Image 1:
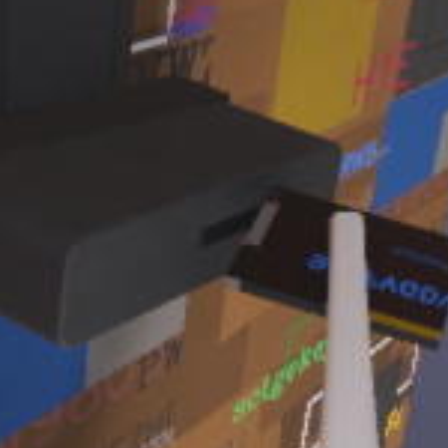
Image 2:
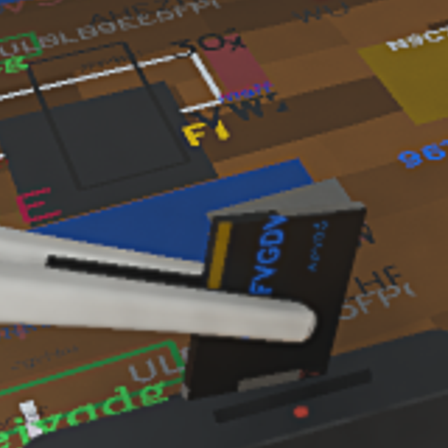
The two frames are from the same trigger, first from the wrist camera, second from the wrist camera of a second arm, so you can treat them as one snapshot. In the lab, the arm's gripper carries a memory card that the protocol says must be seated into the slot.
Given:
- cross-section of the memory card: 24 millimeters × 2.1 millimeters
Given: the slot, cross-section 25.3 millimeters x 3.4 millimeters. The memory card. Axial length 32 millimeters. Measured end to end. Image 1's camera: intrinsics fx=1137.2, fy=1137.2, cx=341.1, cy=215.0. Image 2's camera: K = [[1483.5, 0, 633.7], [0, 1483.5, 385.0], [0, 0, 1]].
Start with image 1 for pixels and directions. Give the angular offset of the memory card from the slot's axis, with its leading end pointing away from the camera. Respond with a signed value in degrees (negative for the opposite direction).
-18
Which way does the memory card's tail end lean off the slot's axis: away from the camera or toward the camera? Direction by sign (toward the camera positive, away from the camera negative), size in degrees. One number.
-18
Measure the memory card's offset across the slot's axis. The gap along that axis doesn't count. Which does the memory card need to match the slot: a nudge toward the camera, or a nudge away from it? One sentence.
It needs a nudge away from the camera.
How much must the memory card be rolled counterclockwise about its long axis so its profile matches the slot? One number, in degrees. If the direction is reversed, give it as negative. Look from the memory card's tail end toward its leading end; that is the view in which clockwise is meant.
-15
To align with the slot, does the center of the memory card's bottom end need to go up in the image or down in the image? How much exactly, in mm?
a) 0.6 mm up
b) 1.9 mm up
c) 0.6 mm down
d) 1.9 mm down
b
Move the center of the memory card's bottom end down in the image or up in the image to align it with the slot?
Up
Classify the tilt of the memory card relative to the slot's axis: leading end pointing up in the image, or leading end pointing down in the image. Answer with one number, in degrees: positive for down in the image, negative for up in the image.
6
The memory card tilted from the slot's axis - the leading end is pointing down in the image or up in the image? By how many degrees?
Down, 6 degrees
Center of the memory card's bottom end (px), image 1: (250, 233)
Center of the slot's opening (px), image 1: (249, 219)
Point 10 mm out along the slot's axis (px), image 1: (301, 241)
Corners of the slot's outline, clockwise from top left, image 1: (202, 229), (293, 191), (290, 210), (199, 250)
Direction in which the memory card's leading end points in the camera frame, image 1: [-0.96, -0.28, 0.10]
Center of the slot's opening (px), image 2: (294, 395)
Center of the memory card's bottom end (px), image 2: (255, 384)
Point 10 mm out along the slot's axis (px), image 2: (283, 346)
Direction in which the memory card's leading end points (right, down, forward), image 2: [-0.31, 0.78, 0.55]
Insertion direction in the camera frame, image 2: [0.01, 0.76, 0.65]
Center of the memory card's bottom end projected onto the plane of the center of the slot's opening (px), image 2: (259, 403)
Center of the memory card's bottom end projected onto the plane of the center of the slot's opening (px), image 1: (229, 224)
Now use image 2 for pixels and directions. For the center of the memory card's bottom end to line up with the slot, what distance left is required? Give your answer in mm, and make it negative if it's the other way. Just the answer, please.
-5.4
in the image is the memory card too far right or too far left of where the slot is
too far left
